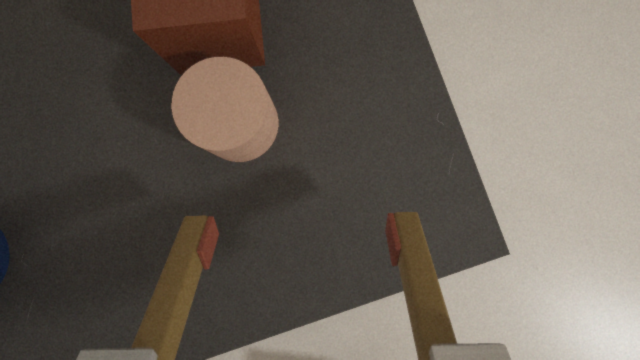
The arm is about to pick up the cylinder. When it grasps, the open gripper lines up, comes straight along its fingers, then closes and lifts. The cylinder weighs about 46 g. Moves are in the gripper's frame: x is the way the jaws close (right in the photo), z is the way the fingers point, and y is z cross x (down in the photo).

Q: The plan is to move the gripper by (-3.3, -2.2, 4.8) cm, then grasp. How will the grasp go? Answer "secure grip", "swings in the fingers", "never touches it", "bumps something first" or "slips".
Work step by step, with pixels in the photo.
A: Open fingertips: (161, 121) and (307, 118)
Their height above the table: 2.1 cm
Way in: clear.
The fingers overlap it by 2.4 cm from their tips.
Width at the pads: 4.1 cm
Once gripped, the pads press on it head-on.
Weight: about 46 g
Center of mass: (230, 114)
The pads can hold that.
Answer: secure grip

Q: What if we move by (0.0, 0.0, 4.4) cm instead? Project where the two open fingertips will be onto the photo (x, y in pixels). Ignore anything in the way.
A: (235, 161) and (373, 158)
